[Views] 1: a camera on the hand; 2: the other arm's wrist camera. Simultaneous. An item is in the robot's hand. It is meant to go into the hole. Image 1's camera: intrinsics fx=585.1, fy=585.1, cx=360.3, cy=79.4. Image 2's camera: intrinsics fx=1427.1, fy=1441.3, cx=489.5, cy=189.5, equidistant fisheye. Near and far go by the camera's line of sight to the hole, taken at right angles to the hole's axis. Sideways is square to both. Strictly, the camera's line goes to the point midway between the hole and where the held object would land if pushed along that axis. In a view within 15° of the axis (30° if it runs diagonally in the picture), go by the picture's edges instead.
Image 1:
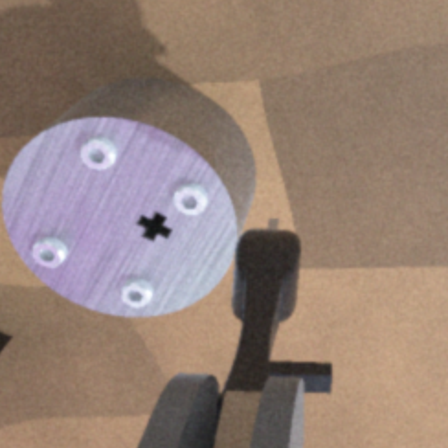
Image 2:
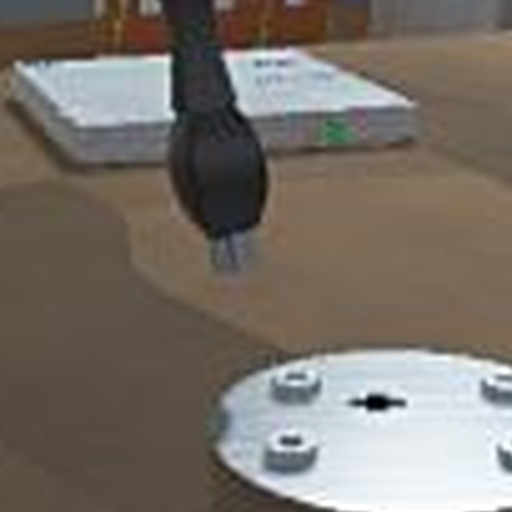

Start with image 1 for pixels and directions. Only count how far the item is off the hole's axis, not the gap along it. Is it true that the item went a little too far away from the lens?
No
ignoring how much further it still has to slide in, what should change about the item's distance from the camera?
make it farther
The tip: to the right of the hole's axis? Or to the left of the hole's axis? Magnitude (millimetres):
22.9 mm right
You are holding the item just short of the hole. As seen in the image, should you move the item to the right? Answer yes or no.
No
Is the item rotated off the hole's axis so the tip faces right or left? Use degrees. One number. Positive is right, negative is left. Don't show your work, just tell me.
-1
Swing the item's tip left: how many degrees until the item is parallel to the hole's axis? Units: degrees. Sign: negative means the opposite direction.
-1
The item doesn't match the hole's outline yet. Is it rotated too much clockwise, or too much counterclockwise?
It's rotated too much counterclockwise.
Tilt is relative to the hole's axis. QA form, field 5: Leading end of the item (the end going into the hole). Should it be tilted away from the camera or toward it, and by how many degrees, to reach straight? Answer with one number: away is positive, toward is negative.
-11°
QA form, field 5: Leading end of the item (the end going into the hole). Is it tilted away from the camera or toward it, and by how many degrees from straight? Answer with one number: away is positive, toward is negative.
11°
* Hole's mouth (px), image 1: (154, 226)
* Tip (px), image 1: (272, 233)
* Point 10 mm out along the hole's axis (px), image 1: (137, 255)
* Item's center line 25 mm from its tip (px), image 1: (261, 305)
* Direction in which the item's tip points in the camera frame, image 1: [-0.08, -0.19, 0.98]
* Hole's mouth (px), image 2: (377, 402)
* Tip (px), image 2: (236, 268)
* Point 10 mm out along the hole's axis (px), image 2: (379, 333)
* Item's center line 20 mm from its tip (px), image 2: (210, 135)
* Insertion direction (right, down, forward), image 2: [-0.05, 0.97, 0.26]
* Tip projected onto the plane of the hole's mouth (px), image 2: (237, 344)
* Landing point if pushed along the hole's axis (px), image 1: (281, 201)
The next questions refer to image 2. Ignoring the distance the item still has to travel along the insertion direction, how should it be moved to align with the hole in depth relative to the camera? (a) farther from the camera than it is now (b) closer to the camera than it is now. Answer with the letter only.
b
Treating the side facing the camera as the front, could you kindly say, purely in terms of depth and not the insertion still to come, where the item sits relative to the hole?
Behind it
